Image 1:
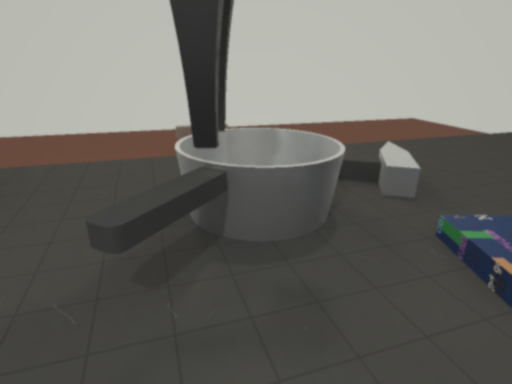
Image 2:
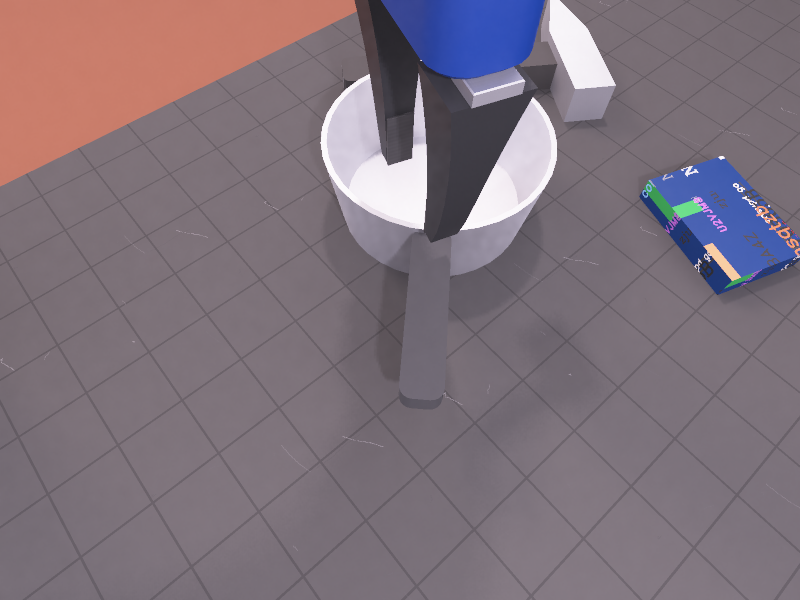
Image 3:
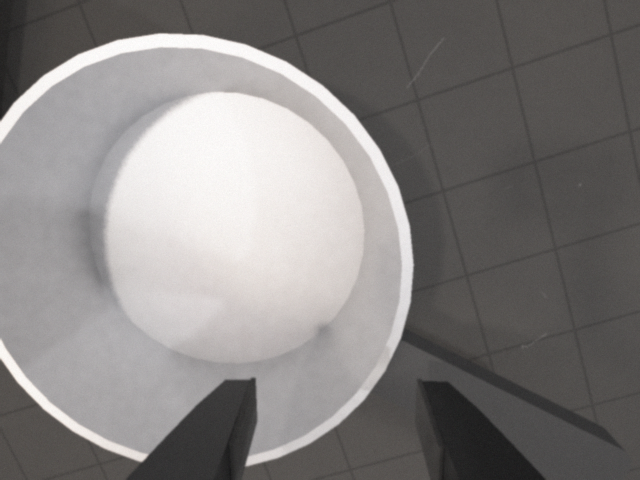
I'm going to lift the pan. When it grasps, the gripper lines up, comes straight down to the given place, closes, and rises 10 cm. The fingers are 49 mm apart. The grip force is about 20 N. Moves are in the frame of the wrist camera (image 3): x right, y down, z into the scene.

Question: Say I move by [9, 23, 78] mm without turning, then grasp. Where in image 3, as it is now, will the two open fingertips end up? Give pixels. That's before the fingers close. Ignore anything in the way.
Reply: [297, 394] and [402, 395]

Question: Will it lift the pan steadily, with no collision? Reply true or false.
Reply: false

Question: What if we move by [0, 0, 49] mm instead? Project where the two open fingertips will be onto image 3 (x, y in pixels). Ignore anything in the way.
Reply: [272, 360] and [392, 361]

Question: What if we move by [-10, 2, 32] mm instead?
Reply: [240, 376] and [371, 377]

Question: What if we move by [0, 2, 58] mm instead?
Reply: [274, 359] and [389, 360]

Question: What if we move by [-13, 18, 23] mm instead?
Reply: [227, 428] and [364, 429]
